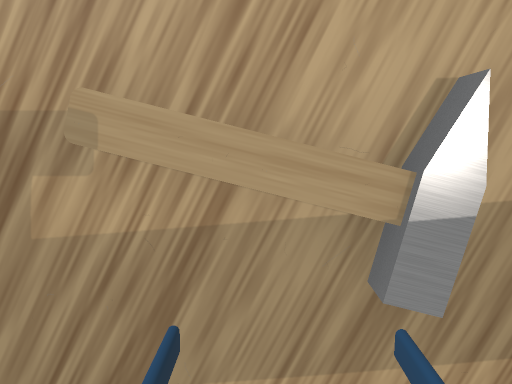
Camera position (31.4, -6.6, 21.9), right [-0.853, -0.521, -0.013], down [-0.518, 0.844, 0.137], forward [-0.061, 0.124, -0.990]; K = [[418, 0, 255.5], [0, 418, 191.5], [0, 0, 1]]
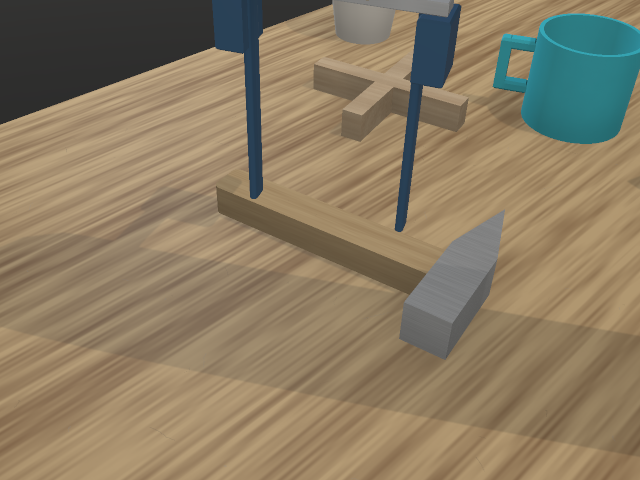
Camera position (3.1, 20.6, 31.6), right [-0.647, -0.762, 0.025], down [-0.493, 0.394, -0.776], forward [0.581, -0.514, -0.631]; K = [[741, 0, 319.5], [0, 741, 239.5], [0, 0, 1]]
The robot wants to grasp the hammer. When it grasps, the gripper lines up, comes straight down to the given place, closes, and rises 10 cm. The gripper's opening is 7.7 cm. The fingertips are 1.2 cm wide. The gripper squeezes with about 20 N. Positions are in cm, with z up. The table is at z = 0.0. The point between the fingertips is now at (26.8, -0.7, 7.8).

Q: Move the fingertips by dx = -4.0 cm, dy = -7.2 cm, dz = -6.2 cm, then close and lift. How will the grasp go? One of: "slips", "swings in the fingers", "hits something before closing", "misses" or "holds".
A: hits something before closing
